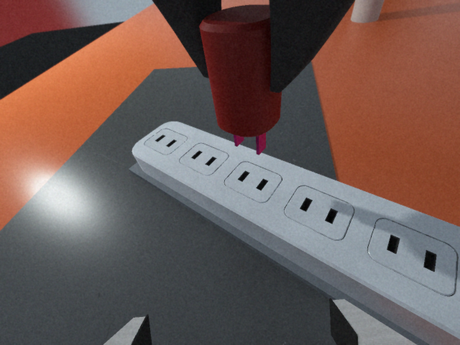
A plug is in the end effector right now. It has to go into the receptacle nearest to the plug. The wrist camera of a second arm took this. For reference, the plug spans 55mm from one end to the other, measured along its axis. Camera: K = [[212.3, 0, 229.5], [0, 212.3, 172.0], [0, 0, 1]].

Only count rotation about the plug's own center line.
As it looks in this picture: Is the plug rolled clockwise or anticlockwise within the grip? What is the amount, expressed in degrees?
0°
